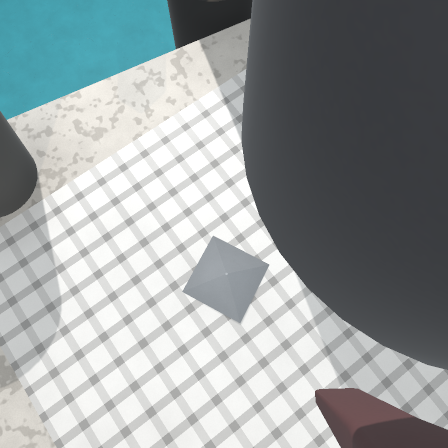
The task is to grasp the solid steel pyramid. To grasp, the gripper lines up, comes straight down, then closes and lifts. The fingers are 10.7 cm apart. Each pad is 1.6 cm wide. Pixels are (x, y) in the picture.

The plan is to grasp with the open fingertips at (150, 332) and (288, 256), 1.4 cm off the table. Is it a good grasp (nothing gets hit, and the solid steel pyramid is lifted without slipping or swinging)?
No.
